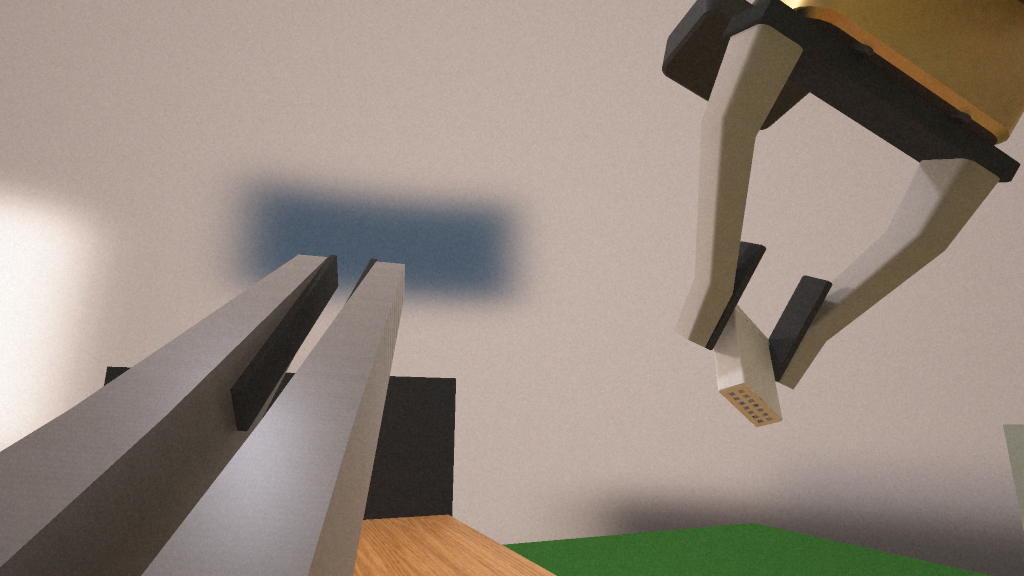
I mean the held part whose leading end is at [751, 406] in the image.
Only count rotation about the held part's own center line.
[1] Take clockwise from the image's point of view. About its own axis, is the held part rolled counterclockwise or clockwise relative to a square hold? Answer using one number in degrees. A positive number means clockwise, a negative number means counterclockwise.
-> 19.9
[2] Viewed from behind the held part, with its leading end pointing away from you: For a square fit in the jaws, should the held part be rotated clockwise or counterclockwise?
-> clockwise
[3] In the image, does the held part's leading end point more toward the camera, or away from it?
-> toward
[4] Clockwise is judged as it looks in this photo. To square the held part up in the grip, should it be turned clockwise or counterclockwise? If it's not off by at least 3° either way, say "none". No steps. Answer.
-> counterclockwise
